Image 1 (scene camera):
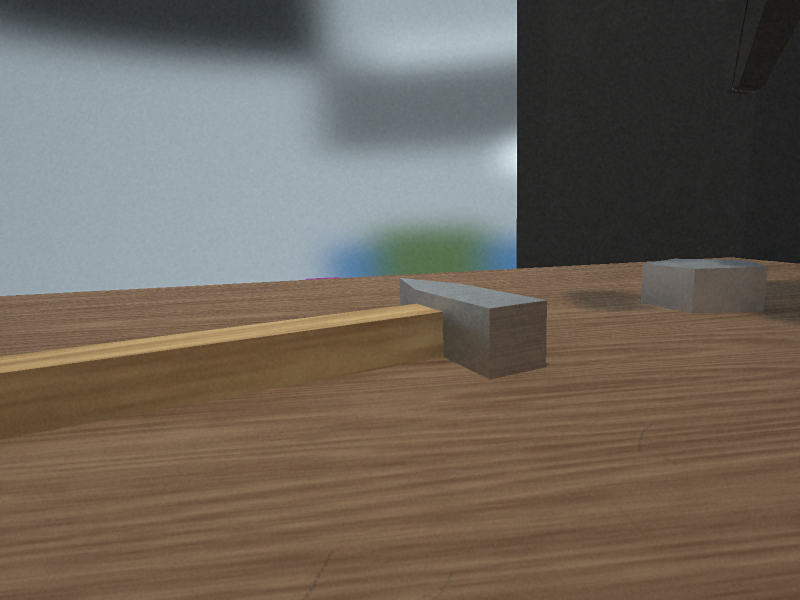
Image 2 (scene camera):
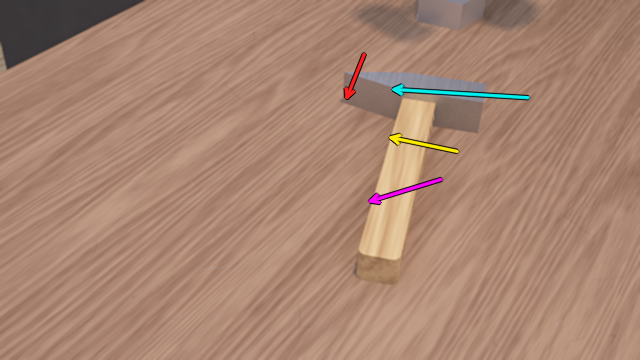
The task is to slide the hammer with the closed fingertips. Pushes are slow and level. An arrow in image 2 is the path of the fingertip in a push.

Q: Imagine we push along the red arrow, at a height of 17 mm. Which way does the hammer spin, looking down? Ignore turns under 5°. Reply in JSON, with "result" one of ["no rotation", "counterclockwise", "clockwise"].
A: {"result": "counterclockwise"}
